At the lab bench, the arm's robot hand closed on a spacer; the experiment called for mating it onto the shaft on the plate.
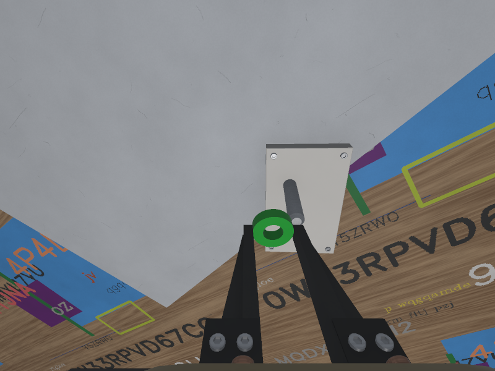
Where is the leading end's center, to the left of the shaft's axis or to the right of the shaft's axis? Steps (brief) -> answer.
Leading end at (271, 224), shaft at (296, 221)
Gap along the axis ≈ 2.6 mm
Pushed straight on, it lands at (271, 221)
Its miss has a component of 24.8 px left
Scale that way ≈ 1.74 px/mm
Offset = 24.8 / 1.74 = 14.3 mm
Answer: left
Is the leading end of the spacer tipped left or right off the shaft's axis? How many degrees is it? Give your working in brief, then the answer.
Leading end at (271, 224)
10 mm back along its center line: (273, 236)
If it were straight, that would be at (272, 235)
The difference has a component of 1.3 px right
At about 1.86 px/mm, that's 1.3 / 1.86 = 0.7 mm
Its tail end leans asin(0.7 / 10) = 4° that way, so its leading end points left
Answer: left, 4 deg
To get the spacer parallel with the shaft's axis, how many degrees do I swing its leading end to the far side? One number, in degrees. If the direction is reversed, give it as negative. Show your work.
If it were straight, the spacer would be seen about 38° from end-on
It's seen about 43° from end-on
Its tail end leans 43 - 38 = 5° to the far side, so its leading end points to the near side
Answer: 5
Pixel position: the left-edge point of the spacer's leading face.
(252, 226)
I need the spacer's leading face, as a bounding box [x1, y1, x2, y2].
[252, 208, 291, 238]
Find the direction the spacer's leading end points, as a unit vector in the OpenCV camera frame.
[0.00, -0.53, 0.85]
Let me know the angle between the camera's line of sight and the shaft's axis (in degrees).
38 deg
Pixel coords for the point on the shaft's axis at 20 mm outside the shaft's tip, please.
(301, 246)
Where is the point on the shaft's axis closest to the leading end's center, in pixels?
(297, 224)
